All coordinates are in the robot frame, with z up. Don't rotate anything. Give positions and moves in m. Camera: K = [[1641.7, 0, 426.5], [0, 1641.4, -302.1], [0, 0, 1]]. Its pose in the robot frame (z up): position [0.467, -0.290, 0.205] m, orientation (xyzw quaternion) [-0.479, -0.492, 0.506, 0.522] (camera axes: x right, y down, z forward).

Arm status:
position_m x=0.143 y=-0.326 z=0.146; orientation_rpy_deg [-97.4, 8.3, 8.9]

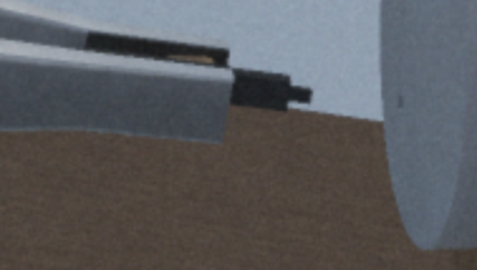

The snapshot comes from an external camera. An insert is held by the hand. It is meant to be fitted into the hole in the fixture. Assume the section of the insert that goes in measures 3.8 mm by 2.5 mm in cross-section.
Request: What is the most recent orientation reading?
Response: [-97.4, 8.3, 8.9]
